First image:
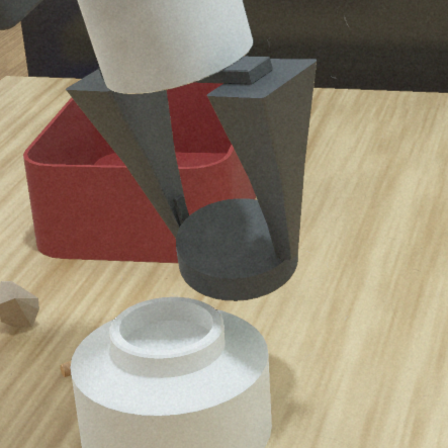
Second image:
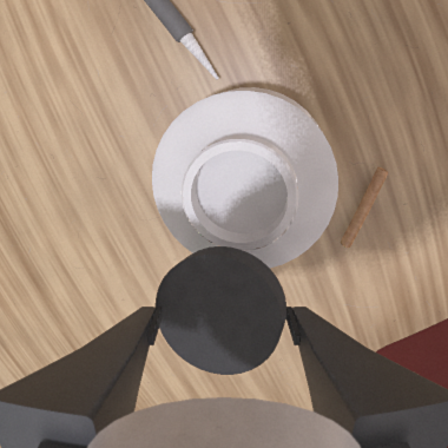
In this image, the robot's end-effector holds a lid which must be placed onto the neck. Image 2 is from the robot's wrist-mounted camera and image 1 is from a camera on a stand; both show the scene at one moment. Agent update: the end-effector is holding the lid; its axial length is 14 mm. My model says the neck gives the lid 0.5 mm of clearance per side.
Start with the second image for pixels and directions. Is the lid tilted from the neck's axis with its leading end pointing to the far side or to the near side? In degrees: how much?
Far side, 9°

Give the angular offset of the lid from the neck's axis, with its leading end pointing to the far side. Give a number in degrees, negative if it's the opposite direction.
9

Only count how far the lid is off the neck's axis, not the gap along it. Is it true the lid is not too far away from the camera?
No

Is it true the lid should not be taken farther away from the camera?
Yes

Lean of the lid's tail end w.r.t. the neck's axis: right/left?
Left

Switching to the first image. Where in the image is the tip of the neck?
(166, 324)

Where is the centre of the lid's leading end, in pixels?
(238, 259)

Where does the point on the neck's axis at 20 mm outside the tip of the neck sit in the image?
(162, 284)

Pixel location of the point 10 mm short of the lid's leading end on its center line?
(236, 242)

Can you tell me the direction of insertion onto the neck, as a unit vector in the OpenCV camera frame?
[0.07, 0.89, 0.44]

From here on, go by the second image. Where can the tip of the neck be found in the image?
(238, 198)

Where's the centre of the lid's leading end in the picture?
(225, 305)

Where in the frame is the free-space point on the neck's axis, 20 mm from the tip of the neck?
(232, 216)

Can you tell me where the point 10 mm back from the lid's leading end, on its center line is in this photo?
(218, 315)

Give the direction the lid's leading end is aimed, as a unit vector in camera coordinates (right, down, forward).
[0.29, -0.16, 0.94]

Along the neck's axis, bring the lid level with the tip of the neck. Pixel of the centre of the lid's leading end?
(229, 290)

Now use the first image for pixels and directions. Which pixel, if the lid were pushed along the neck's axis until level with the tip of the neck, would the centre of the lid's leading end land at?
(239, 284)
